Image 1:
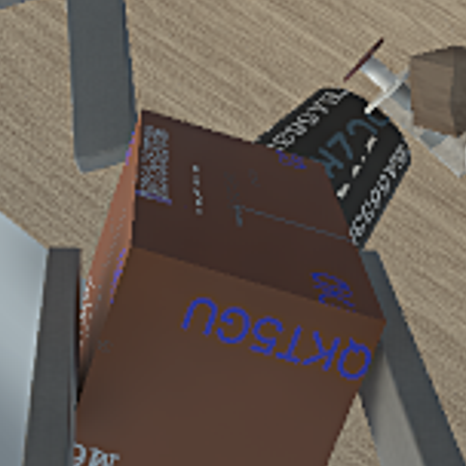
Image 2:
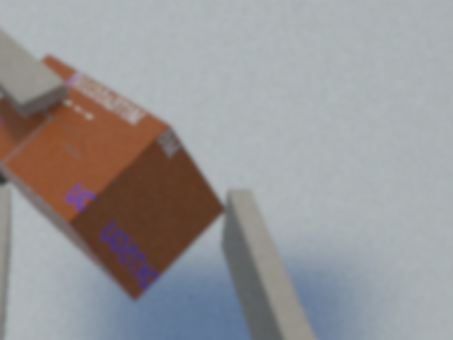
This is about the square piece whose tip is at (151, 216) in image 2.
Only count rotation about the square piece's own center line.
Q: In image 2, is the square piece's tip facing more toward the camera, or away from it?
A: Toward
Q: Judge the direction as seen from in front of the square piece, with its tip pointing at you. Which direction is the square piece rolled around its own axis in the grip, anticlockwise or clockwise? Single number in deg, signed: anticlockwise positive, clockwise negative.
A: +16.3
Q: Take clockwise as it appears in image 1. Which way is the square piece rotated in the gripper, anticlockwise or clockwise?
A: Clockwise
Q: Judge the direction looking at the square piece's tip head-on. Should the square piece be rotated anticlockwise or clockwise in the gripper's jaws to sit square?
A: Clockwise
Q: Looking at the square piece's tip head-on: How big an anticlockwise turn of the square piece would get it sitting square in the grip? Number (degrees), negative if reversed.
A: -16.3
